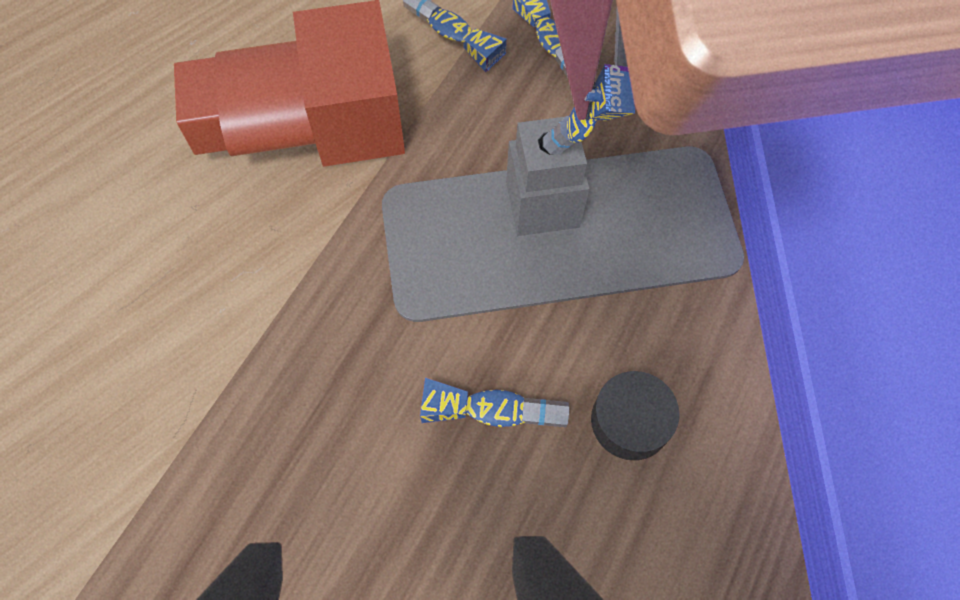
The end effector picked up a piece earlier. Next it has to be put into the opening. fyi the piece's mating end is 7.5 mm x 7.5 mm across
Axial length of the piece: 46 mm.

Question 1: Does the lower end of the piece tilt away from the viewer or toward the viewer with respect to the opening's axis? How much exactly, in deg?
Away, 14°
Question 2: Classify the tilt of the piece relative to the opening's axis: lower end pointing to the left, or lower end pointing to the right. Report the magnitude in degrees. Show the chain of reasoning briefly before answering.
Lower end at [554, 143]
30 mm back along its center line: [593, 110]
If it were straight, that would be at [563, 80]
The difference has a component of 34.1 px to the right
At about 3.53 px/mm, that's 34.1 / 3.53 = 9.7 mm
Its upper end leans asin(9.7 / 30) = 19° that way, so its lower end points to the left
Answer: Left, 19°
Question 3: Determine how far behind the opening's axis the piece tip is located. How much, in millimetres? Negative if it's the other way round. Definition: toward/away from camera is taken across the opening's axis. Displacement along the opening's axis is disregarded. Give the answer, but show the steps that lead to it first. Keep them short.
Lower end at [554, 143], opening at [551, 142]
Gap along the axis ≈ 1.6 mm
Pushed straight in, it lands at [553, 146]
Its miss has a component of 2.9 px toward the viewer
Scale that way ≈ 2.57 px/mm
Offset = 2.9 / 2.57 = 1.1 mm
Answer: -1.1
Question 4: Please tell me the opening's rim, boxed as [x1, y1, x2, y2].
[538, 132, 565, 153]
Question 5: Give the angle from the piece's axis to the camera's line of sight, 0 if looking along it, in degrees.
29°
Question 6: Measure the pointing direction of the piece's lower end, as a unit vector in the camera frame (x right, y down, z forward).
[-0.29, 0.12, 0.95]
